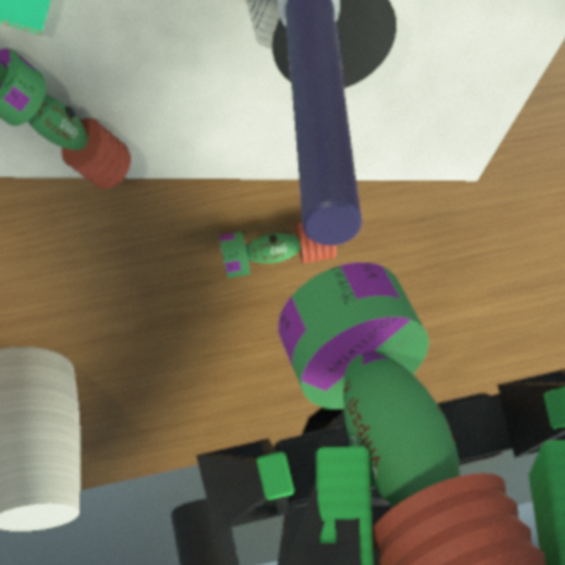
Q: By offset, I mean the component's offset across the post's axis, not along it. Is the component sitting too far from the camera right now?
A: No
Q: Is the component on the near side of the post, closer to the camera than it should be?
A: Yes
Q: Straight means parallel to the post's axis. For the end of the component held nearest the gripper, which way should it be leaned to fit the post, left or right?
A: left
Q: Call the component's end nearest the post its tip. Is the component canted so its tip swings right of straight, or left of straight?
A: Left
